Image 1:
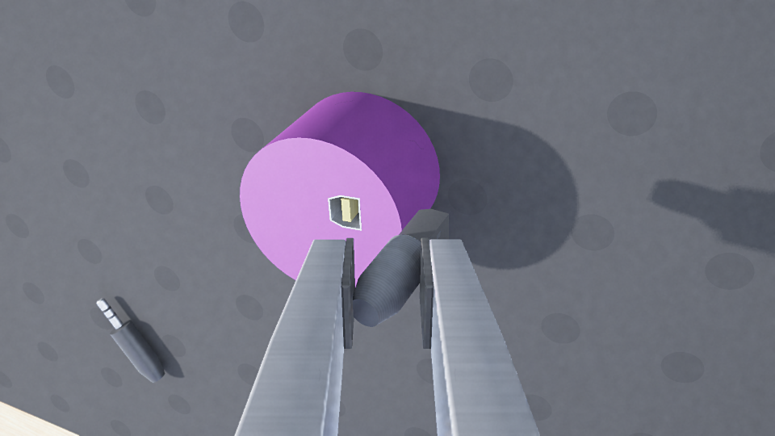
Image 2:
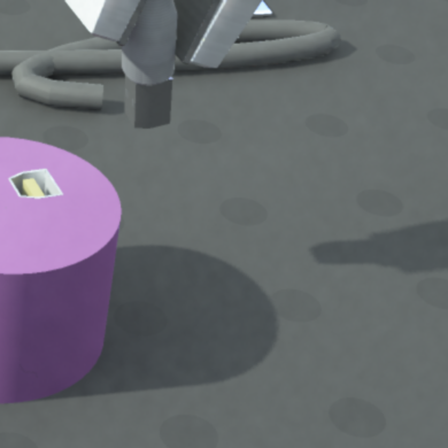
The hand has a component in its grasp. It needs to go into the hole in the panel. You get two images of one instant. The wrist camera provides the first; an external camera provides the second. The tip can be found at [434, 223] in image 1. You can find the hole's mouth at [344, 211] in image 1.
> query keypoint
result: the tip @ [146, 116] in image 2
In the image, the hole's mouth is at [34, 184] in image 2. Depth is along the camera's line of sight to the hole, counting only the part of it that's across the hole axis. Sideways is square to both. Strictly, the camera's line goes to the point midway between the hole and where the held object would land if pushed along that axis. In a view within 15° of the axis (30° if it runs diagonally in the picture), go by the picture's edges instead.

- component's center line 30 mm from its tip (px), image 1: [368, 308]
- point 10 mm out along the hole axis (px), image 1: [327, 232]
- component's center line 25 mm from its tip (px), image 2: [150, 15]
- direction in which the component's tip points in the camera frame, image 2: [0.00, 0.70, 0.72]
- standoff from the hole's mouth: 8.3 mm
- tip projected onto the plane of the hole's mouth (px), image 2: [141, 150]
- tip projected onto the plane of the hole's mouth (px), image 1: [444, 205]
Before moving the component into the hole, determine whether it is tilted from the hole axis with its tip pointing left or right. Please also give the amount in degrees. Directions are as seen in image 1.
right, 4 degrees
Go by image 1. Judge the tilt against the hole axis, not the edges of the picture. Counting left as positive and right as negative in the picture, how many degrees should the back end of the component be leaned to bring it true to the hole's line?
-4°
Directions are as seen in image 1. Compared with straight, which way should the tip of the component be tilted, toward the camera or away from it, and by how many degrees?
Away from the camera, 9°
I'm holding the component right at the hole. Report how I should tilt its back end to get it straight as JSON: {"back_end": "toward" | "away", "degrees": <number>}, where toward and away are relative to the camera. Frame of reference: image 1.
{"back_end": "toward", "degrees": 9}
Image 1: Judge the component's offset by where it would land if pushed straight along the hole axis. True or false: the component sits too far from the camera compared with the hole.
False
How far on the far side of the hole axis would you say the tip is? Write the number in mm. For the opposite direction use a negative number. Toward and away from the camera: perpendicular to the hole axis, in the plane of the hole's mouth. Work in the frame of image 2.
17.0
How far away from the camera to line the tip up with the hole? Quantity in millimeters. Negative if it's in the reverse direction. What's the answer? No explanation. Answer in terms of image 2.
-17.0
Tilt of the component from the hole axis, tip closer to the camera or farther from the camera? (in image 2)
farther
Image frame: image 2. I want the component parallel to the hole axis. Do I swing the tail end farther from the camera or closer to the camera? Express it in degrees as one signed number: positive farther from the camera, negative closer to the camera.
8
